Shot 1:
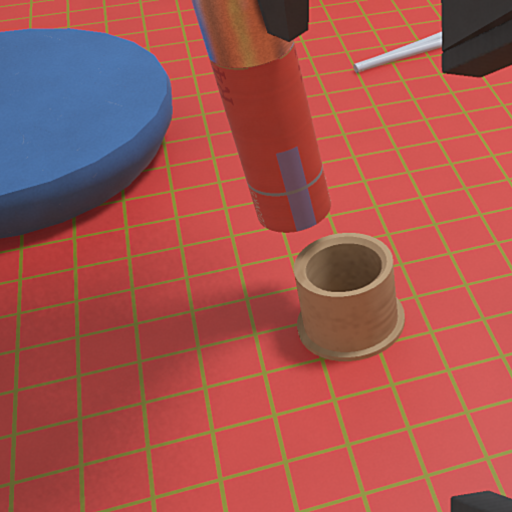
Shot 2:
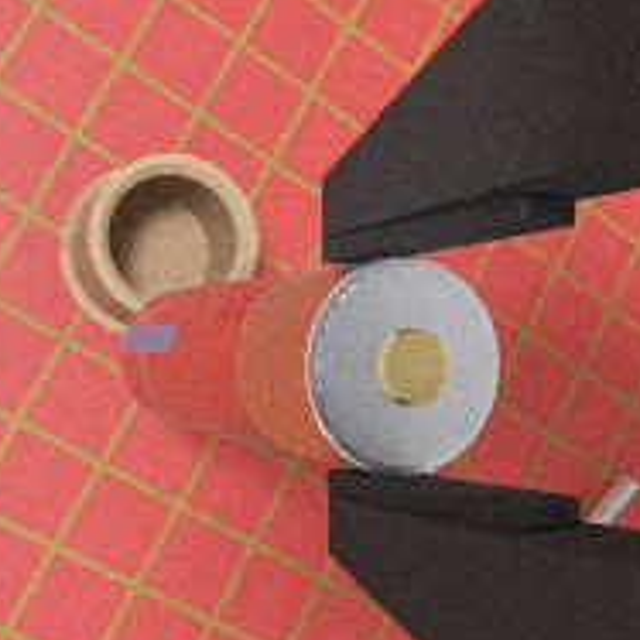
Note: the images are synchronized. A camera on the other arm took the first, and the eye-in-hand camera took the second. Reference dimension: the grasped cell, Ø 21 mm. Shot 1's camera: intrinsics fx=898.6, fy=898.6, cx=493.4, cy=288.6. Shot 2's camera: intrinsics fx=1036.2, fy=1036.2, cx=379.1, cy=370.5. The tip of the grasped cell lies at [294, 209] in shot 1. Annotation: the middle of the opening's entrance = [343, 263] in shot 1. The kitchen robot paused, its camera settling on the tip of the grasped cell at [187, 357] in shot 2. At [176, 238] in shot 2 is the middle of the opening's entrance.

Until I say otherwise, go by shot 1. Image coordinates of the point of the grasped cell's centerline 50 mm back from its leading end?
[252, 51]
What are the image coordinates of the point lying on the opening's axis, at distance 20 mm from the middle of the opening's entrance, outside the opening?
[335, 206]
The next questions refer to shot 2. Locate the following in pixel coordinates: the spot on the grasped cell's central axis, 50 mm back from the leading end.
[321, 362]
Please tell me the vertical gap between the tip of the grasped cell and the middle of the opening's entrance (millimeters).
9 mm
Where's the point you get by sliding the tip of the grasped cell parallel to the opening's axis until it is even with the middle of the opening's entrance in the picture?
[174, 357]
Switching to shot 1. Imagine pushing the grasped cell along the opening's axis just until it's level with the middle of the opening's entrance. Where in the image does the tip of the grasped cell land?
[299, 234]
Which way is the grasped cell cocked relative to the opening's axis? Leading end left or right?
right
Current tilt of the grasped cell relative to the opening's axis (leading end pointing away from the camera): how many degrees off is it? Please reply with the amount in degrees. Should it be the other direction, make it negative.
1
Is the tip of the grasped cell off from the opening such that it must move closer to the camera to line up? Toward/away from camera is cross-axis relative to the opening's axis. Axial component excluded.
yes
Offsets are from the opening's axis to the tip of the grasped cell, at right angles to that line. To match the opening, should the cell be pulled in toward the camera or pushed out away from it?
Pulled in
